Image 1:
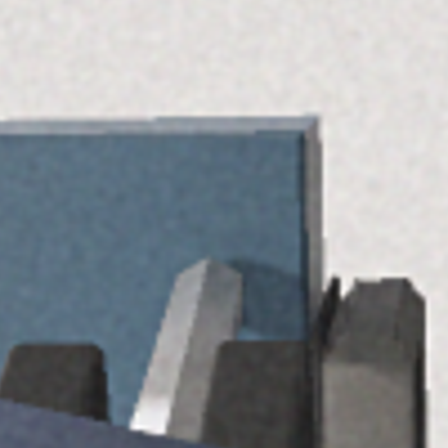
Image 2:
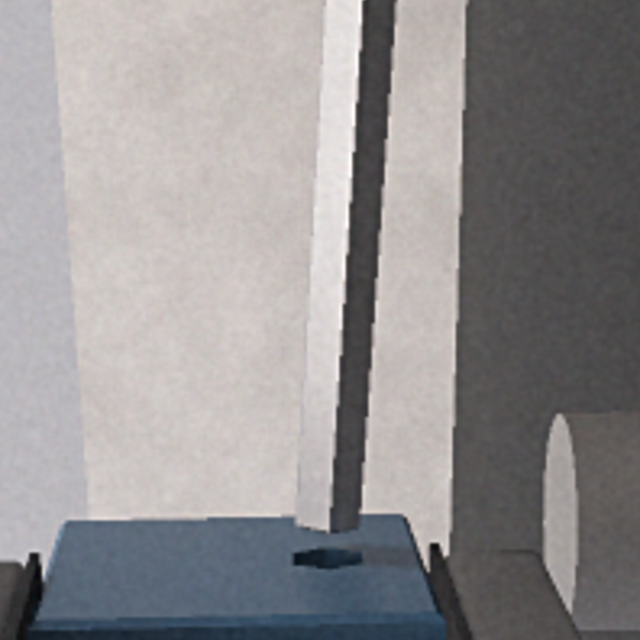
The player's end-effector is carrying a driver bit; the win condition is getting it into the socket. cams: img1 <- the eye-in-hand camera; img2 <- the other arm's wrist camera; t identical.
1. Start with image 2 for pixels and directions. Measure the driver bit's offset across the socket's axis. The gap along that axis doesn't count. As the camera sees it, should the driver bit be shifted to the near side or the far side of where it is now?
the near side
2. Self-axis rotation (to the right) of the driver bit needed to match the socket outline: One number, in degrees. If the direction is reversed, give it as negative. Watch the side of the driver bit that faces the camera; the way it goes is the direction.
0
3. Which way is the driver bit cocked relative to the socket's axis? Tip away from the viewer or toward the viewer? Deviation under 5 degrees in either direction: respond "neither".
neither
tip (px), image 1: (210, 291)
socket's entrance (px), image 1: (213, 304)
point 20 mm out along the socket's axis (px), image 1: (177, 351)
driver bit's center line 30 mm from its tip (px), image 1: (186, 393)
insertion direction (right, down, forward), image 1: [0.03, -0.20, 0.98]
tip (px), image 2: (327, 524)
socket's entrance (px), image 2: (327, 558)
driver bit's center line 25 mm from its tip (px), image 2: (352, 119)
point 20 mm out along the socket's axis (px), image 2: (326, 238)
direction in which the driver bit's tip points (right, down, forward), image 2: [-0.04, 0.93, 0.37]
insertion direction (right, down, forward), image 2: [0.02, 0.95, 0.32]
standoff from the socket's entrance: 2 mm
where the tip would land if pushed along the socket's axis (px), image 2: (327, 553)
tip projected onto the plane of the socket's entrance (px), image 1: (213, 288)
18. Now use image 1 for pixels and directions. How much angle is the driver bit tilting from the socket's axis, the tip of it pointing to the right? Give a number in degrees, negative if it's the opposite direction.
-4
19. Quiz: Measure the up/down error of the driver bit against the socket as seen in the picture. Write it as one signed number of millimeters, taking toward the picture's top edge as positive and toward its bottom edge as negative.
+1 mm
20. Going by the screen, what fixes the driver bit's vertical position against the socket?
Bring it lower
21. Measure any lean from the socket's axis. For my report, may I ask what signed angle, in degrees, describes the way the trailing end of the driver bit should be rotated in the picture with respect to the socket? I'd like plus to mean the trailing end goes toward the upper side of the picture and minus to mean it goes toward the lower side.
+3°
